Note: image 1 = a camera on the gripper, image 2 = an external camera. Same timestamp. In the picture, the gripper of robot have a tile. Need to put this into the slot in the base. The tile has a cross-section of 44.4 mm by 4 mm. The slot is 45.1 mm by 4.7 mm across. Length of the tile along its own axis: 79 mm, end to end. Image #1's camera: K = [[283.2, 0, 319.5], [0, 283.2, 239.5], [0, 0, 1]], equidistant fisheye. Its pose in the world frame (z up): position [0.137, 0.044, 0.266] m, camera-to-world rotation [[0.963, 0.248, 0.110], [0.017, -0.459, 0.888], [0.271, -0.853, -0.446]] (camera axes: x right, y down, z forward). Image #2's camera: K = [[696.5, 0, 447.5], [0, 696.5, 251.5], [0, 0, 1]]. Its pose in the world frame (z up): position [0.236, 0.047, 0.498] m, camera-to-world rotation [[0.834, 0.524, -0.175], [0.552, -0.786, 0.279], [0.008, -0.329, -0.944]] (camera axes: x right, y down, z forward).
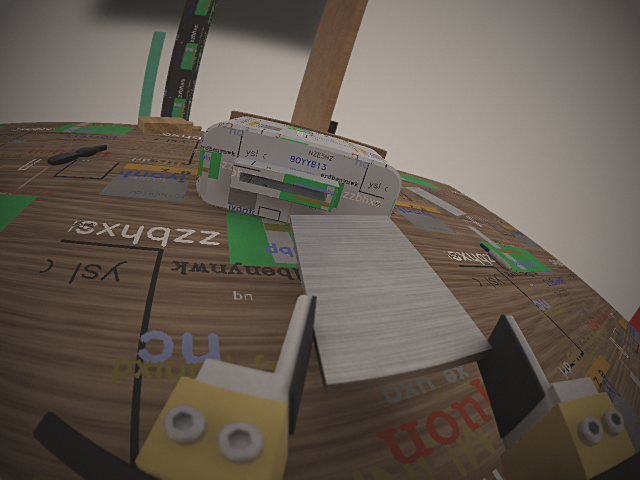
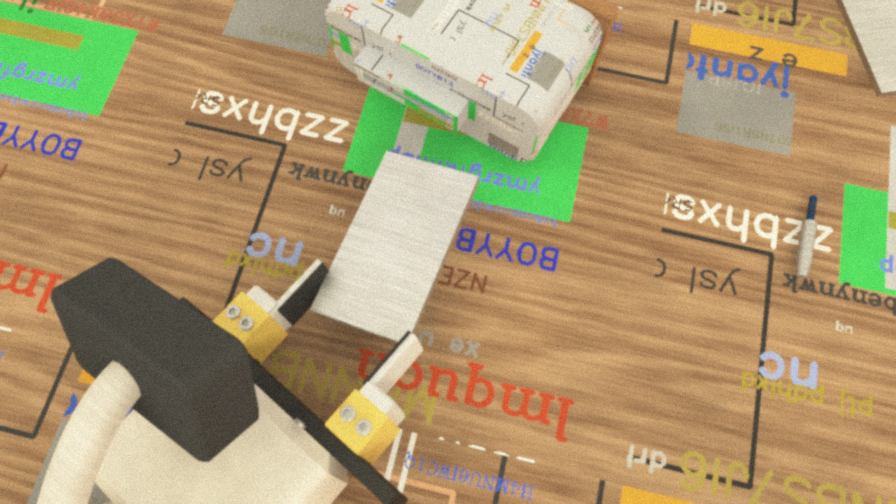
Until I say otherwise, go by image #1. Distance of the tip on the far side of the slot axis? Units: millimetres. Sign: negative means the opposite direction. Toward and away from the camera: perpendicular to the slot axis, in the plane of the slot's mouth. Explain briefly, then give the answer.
Image #1: tip at [340, 219], slot at [283, 186]
Image #2: tip at [432, 165], slot at [405, 97]
Let g be the gap along the axis, d the offset away from image #1's camera, and s the offset to the right in image #1
s ≈ 27.4 mm
In image #1 it looks 5.3 mm out along the axis: 0.31 g + 0.9 d - 0.29 s = 5.3
In image #2 it looks 16.3 mm out along the axis: 0.91 g + 0.35 d - 0.23 s = 16.3
Solving: g = 22.1 mm, d = 7.1 mm
Answer: 7.1
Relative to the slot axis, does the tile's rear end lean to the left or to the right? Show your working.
Tip at [340, 219]
50 mm back along its center line: [380, 293]
If it were straight, that would be at [355, 289]
The difference has a component of 26.4 px to the right
At about 3.34 px/mm, that's 26.4 / 3.34 = 7.9 mm
Its rear end leans asin(7.9 / 50) = 9° that way, so its tip points to the left
Answer: right
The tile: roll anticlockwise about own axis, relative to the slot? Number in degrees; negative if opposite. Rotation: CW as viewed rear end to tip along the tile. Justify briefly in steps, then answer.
Across its tip, its midline runs from [289, 219] to [386, 219]
Matched to the slot, that would run from [291, 209] to [384, 227]
So it's rolled about 11° anticlockwise
Answer: 11
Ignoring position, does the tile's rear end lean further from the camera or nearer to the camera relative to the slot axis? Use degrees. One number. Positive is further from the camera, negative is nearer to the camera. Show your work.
Tip at [340, 219]
50 mm back along its center line: [380, 293]
If it were straight, that would be at [355, 289]
The difference has a component of 4.9 px further from the camera
At about 2.73 px/mm, that's 4.9 / 2.73 = 1.8 mm
Its rear end leans asin(1.8 / 50) = 2° that way, so its tip points nearer to the camera
Answer: 2
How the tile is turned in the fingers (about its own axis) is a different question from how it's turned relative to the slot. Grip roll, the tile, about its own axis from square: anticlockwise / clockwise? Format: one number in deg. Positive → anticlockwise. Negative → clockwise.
-1
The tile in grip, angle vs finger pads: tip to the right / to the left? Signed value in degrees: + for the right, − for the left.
-18
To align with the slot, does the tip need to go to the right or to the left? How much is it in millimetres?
27.4 mm left
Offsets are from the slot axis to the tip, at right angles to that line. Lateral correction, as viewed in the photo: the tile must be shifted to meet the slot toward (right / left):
Left
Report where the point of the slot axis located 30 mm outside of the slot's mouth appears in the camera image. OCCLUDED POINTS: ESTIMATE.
[275, 208]
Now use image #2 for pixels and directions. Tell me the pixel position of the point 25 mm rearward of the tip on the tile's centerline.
[410, 213]
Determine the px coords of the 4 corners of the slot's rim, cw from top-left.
[363, 72], [447, 117], [447, 123], [364, 78]
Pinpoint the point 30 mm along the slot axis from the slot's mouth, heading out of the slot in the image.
[368, 147]
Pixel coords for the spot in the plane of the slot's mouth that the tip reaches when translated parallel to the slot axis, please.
[458, 127]
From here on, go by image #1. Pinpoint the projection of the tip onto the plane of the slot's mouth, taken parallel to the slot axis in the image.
[336, 201]
